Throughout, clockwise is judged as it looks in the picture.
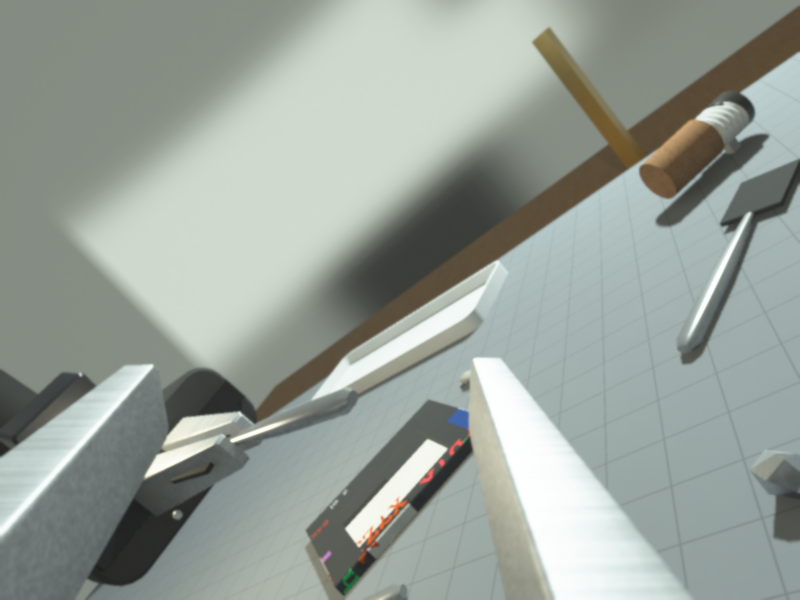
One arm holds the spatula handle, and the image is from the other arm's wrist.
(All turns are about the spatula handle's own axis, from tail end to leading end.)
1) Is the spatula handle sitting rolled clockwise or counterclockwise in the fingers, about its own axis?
counterclockwise
